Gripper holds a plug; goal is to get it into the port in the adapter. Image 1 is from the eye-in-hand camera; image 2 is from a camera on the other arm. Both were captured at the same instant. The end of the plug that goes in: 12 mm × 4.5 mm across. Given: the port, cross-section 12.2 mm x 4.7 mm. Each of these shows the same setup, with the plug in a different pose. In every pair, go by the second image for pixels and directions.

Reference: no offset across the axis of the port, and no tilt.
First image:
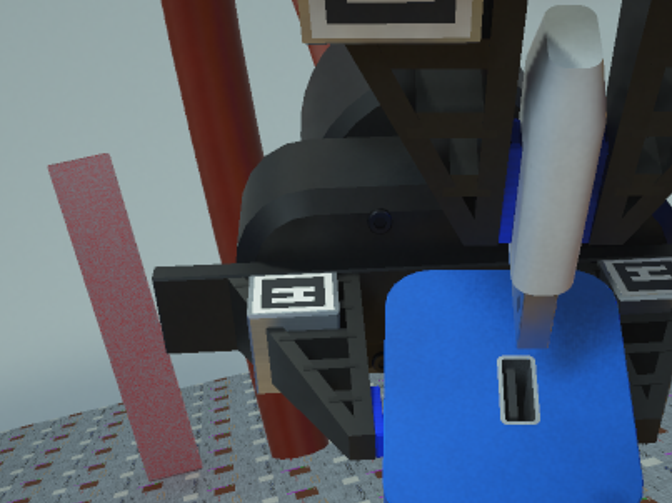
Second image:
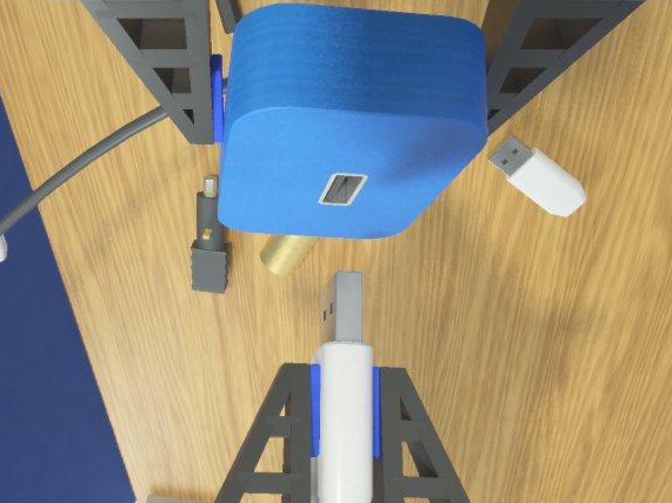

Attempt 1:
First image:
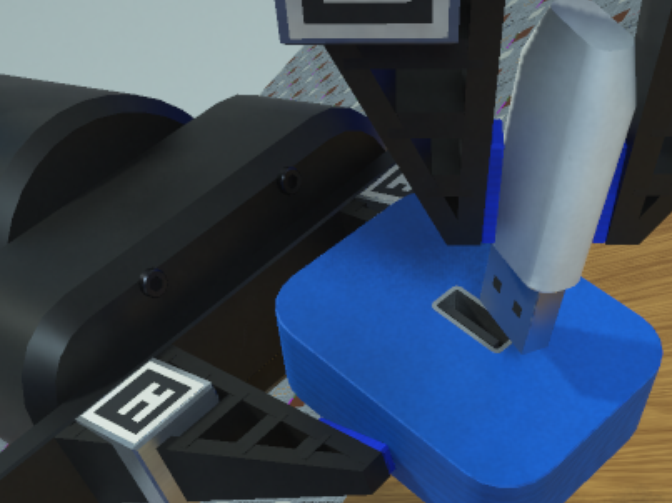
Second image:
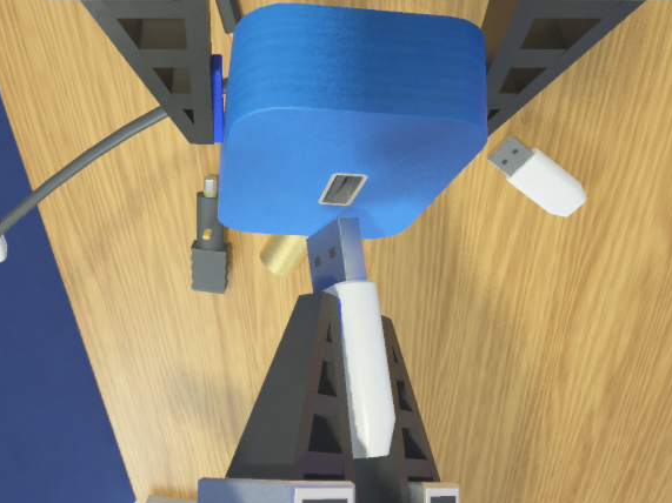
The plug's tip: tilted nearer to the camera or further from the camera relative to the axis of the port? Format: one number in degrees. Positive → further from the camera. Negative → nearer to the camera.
-2
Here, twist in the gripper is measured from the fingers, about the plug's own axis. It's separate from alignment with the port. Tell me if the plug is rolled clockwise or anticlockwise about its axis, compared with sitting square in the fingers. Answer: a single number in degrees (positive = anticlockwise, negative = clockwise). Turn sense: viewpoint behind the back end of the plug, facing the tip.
28
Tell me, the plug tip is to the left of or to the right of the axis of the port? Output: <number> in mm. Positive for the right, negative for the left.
-1.8
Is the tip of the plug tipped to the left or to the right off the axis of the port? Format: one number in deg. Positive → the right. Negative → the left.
-8

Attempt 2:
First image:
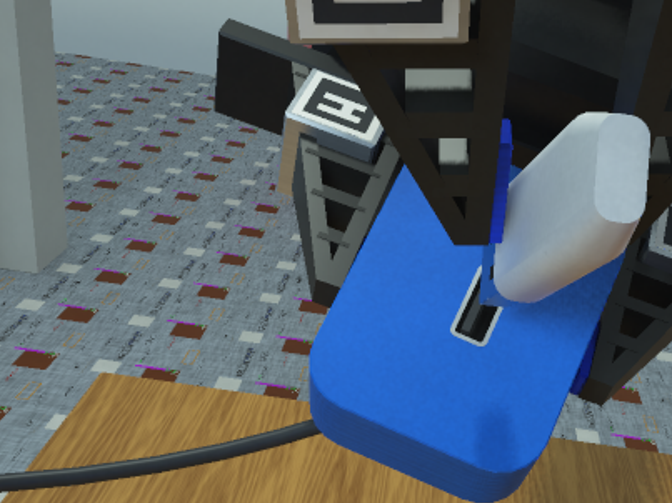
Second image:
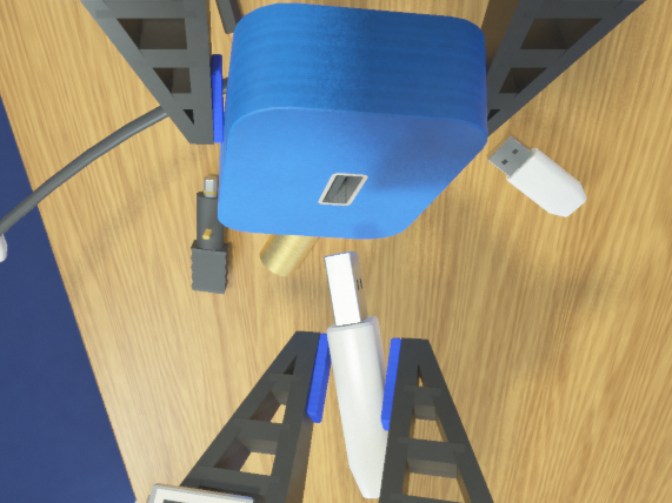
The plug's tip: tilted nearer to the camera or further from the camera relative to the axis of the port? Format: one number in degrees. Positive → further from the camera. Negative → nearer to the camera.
-16
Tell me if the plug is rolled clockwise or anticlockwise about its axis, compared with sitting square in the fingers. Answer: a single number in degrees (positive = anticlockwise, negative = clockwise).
-4
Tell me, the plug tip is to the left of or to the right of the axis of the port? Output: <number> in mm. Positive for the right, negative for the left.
0.0
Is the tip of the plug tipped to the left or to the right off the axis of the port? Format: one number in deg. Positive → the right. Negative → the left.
-10

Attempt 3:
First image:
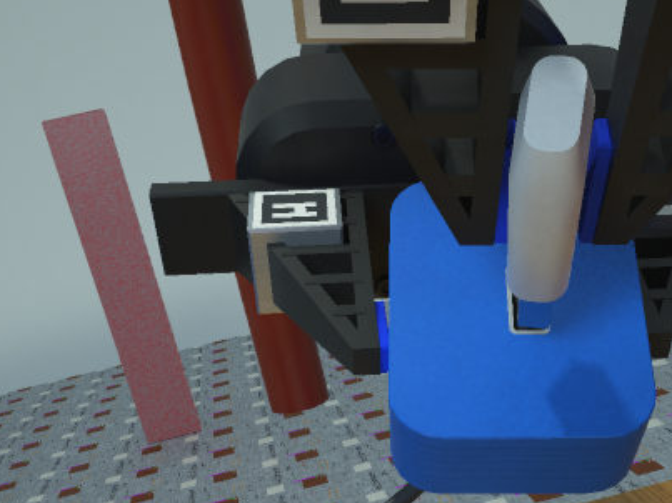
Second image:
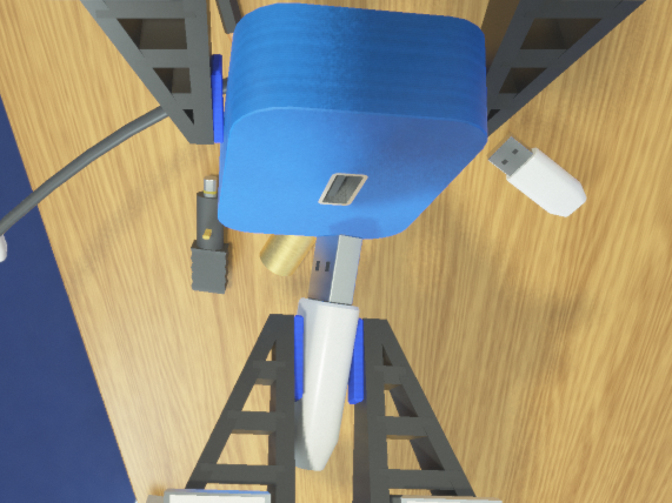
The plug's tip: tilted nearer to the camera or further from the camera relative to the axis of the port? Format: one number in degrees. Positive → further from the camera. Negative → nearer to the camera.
-15
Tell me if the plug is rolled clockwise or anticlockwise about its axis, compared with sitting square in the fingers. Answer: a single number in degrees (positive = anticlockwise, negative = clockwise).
-9
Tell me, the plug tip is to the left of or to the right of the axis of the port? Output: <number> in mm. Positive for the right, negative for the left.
-0.4
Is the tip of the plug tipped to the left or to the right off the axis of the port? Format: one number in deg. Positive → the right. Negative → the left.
9

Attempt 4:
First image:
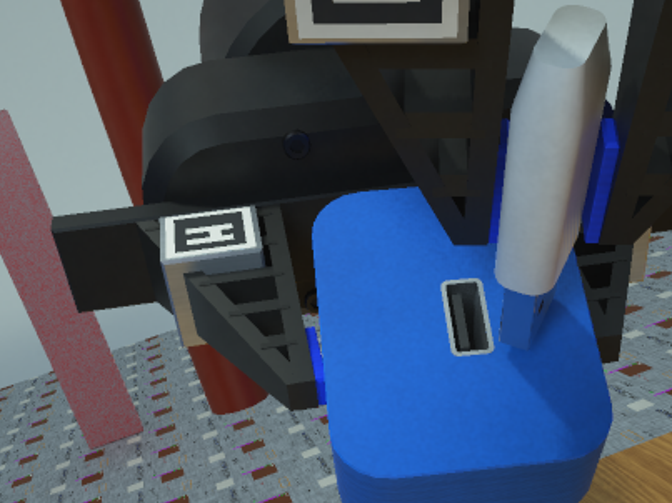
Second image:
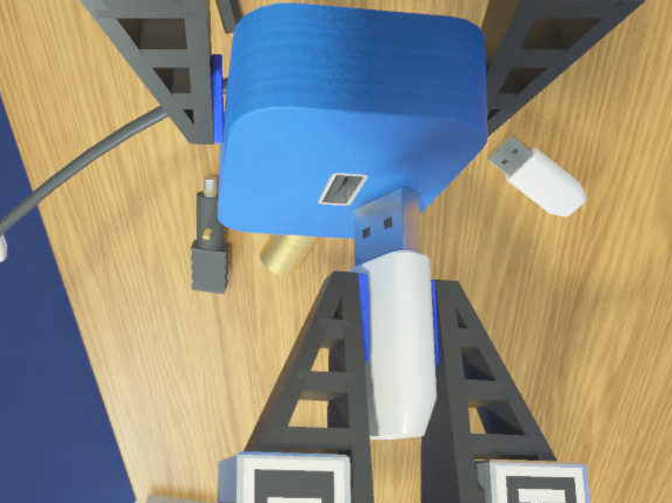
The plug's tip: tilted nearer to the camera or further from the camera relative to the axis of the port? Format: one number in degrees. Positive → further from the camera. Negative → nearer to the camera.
3
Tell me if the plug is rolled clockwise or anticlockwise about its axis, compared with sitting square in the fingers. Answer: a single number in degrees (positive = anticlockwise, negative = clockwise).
-23
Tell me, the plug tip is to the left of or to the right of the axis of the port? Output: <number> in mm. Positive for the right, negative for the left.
7.6
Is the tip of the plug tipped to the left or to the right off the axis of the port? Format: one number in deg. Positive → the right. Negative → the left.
-1
